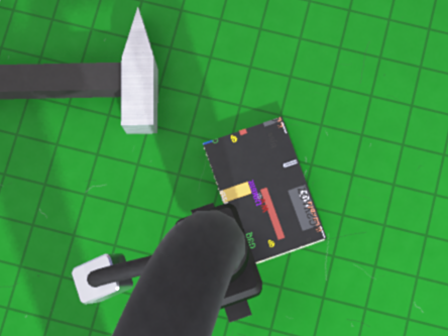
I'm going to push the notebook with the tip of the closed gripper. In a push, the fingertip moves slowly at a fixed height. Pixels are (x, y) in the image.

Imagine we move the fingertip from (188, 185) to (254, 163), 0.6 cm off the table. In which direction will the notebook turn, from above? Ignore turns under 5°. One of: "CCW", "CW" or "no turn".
CW
